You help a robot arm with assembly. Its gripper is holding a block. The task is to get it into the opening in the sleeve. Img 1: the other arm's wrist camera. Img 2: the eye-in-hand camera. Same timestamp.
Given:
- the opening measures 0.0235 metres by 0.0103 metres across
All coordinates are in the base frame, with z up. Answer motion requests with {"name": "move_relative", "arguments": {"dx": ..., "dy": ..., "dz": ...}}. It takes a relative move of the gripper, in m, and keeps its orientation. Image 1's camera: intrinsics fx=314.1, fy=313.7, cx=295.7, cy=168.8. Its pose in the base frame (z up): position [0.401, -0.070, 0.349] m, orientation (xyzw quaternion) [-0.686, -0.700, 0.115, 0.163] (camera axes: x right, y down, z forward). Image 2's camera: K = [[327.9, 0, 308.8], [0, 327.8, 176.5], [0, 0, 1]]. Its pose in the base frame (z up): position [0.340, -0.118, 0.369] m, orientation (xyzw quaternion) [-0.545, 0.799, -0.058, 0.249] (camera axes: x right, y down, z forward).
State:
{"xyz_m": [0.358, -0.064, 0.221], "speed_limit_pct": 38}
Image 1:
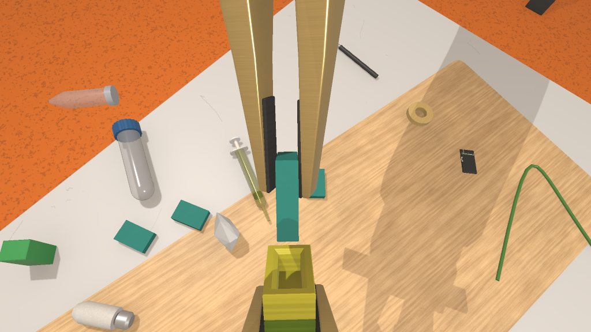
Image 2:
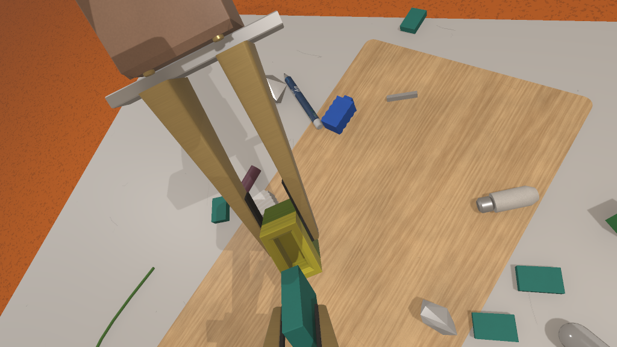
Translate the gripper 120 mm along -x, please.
{"name": "move_relative", "arguments": {"dx": -0.120, "dy": 0.000, "dz": 0.000}}
